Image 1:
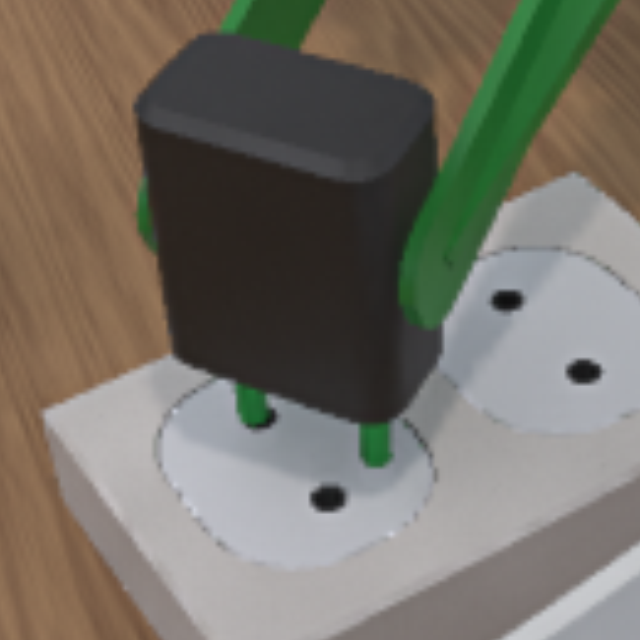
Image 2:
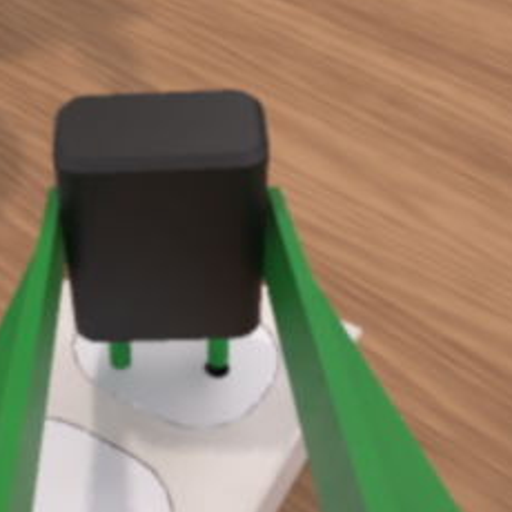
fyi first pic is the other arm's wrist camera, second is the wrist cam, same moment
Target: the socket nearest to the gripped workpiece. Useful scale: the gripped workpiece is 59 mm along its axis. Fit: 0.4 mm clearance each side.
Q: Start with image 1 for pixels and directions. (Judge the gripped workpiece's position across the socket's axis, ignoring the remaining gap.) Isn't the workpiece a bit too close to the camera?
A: No
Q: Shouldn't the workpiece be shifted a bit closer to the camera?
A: Yes
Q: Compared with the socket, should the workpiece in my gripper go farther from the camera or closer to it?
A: It should go closer to the camera.
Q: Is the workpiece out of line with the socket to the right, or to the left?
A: right
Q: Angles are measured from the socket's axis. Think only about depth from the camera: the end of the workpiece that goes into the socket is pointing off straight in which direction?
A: Away from the camera
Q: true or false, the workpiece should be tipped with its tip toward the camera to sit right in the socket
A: true
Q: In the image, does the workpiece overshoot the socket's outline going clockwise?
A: No.
